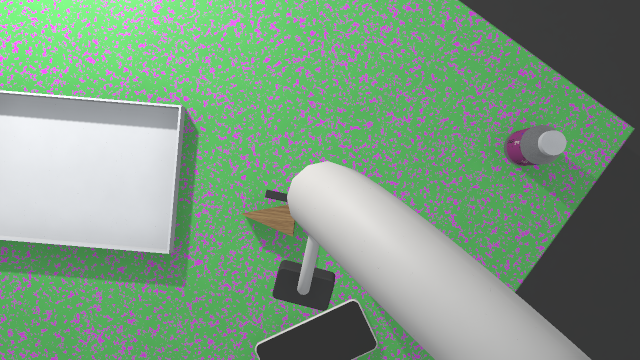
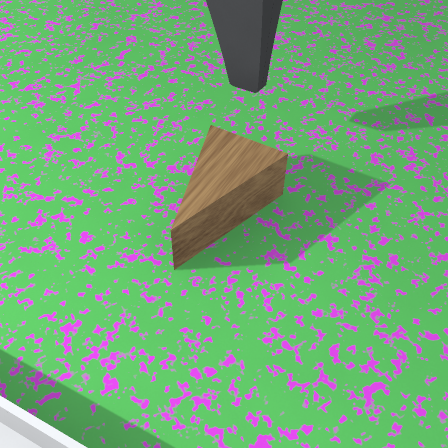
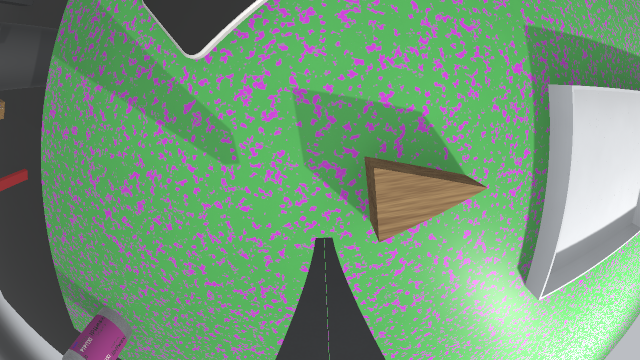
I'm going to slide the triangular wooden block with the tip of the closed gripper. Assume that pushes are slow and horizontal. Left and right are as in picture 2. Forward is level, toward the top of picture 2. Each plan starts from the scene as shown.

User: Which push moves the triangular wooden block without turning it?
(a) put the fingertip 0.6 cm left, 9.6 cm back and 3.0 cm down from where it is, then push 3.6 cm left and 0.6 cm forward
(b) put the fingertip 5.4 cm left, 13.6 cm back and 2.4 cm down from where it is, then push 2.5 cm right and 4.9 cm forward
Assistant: (b)

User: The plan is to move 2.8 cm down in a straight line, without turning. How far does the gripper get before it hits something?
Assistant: All the way

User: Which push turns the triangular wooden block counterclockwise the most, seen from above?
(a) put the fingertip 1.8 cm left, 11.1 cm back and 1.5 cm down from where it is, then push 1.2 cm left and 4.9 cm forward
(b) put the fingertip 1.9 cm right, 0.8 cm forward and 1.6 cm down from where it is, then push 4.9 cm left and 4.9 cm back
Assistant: (b)

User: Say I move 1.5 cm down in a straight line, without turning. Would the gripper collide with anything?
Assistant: No

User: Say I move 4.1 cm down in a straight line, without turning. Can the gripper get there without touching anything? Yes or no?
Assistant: No

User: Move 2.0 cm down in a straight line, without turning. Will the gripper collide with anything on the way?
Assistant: No.
